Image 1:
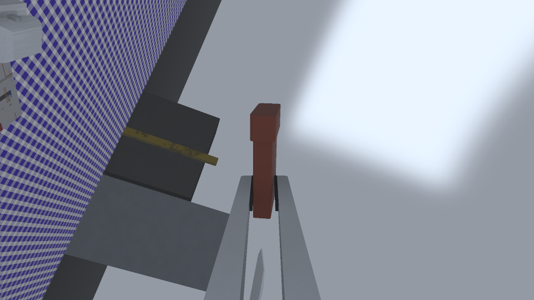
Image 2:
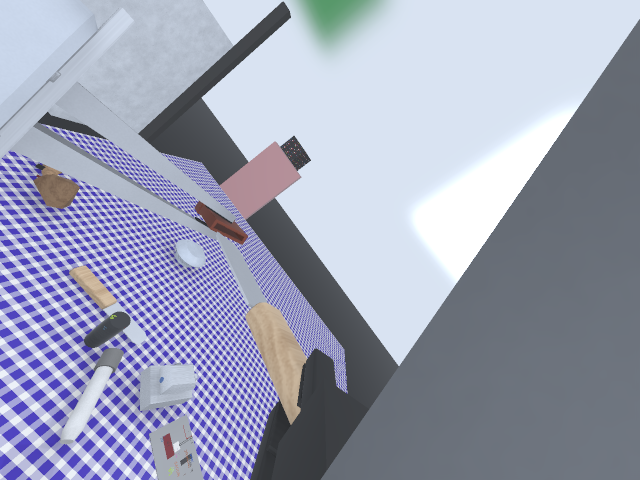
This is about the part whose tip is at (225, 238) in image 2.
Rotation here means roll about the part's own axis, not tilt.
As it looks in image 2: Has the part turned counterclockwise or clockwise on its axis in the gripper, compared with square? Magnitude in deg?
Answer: 12° clockwise

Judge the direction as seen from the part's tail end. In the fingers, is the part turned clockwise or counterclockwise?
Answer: clockwise

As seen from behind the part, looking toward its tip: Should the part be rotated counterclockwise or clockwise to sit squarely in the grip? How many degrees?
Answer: 12° counterclockwise
